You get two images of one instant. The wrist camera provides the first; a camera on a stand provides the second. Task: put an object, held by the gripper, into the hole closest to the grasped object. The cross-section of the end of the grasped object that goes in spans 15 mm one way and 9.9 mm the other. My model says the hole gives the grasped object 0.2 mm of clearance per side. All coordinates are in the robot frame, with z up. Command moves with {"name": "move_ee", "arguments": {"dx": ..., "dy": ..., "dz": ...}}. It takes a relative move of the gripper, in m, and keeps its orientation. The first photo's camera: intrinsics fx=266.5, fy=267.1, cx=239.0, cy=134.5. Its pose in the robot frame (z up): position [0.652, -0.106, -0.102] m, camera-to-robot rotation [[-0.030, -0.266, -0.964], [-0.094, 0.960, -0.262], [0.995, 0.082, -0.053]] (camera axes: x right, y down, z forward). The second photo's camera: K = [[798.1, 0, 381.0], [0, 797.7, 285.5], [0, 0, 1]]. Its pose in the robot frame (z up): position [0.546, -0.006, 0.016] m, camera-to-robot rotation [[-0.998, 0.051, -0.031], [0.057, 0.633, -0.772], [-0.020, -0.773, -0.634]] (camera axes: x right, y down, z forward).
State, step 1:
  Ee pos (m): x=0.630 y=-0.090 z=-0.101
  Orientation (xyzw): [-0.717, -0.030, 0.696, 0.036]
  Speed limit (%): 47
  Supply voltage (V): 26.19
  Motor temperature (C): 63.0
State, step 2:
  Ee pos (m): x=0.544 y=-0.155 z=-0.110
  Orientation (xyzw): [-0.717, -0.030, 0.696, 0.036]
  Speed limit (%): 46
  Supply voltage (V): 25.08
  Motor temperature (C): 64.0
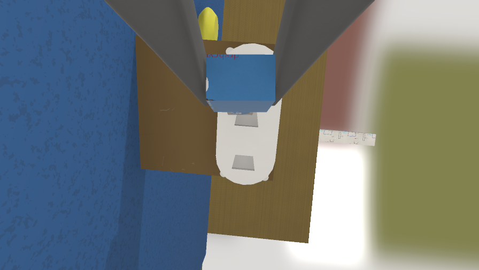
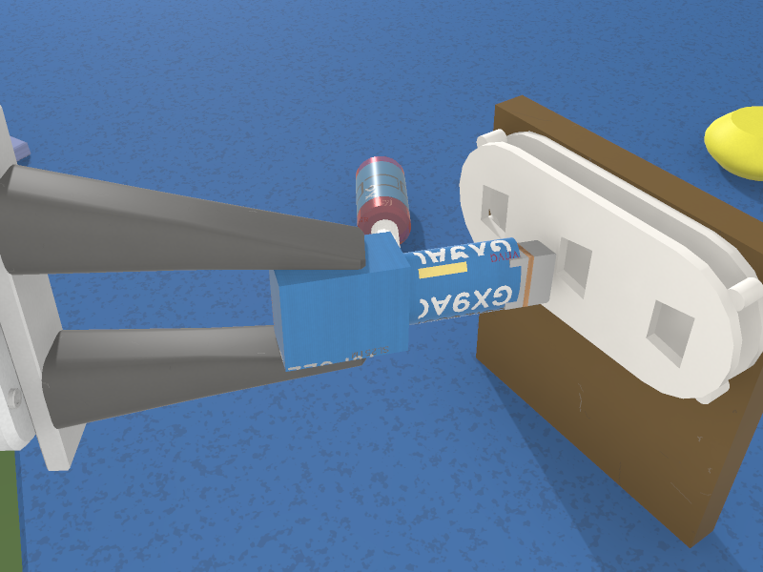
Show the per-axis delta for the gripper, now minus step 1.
x=-0.086 y=-0.065 z=-0.009

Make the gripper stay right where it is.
{"name": "move_ee", "arguments": {"dx": 0.000, "dy": 0.000, "dz": 0.000}}
